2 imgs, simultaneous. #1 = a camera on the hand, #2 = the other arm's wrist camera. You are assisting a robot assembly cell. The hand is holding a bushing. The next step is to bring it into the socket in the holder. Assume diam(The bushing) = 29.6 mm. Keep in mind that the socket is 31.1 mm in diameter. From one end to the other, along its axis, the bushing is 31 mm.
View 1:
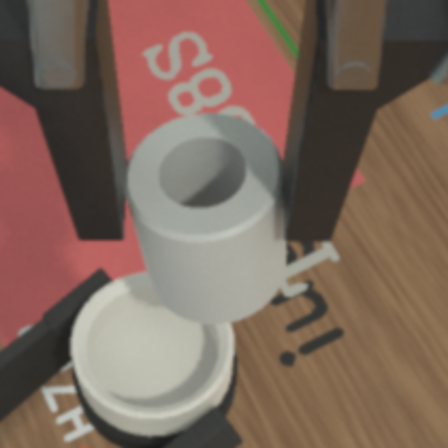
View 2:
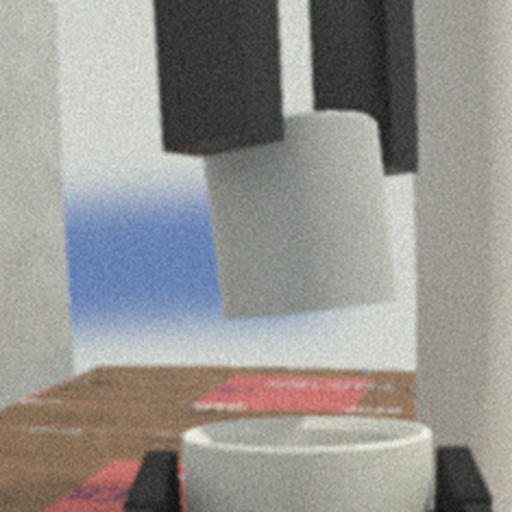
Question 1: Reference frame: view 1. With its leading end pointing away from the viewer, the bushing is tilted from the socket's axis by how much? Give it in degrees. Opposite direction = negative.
-3

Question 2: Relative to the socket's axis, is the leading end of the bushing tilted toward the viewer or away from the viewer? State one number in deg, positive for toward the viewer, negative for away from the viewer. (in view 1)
3

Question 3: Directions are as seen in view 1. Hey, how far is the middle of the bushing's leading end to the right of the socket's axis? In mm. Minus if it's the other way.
14.8

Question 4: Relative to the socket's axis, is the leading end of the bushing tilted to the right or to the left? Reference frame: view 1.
Right

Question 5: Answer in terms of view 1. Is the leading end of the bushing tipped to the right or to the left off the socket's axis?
Right

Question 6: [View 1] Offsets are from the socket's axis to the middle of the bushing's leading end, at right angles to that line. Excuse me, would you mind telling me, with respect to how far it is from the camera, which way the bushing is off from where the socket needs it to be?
Too far from the camera
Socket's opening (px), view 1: (152, 341)
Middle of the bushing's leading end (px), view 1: (216, 263)
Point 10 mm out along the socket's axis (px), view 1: (150, 321)
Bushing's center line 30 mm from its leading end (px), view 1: (203, 175)
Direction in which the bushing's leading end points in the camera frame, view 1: [0.12, 0.44, 0.89]
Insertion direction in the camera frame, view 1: [0.02, 0.40, 0.92]
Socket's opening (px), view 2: (306, 430)
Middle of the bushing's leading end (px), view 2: (311, 307)
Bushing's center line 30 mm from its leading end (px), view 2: (288, 134)
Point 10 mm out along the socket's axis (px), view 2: (305, 364)
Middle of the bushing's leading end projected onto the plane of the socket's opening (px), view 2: (313, 416)
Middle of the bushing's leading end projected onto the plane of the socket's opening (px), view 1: (215, 304)
